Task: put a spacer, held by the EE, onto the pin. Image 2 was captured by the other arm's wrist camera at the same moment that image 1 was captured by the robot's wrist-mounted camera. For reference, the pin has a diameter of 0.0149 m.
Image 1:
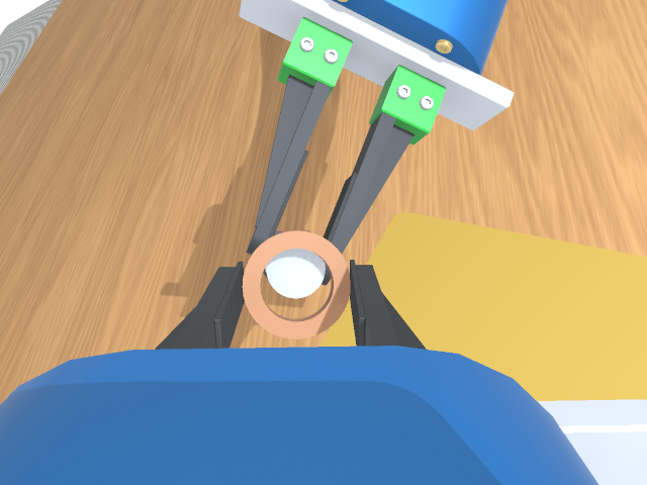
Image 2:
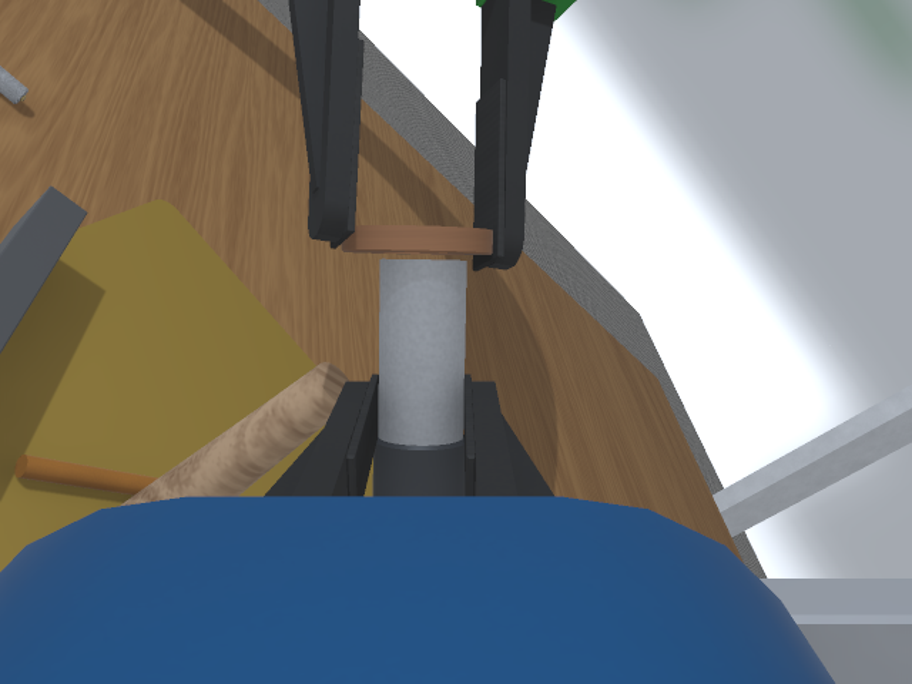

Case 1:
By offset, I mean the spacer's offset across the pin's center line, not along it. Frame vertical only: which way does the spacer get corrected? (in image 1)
Toward the top
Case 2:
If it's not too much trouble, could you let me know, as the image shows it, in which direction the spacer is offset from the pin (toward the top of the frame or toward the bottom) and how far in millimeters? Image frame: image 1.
Toward the bottom of the frame, 3.5 mm
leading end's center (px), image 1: x=295, y=283
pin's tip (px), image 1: x=296, y=269
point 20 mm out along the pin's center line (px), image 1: x=303, y=276
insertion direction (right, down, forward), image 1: [-0.13, -0.04, 0.99]
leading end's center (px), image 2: x=417, y=253
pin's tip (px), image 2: x=423, y=259
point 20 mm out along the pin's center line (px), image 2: x=425, y=141
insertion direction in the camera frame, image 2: [-0.02, 1.00, 0.09]
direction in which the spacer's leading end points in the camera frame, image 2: [-0.02, 1.00, 0.09]
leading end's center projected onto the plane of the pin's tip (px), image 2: x=417, y=259
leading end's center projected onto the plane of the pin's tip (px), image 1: x=295, y=282
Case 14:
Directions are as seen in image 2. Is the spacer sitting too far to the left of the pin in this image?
Yes
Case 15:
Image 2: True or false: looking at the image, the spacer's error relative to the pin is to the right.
False
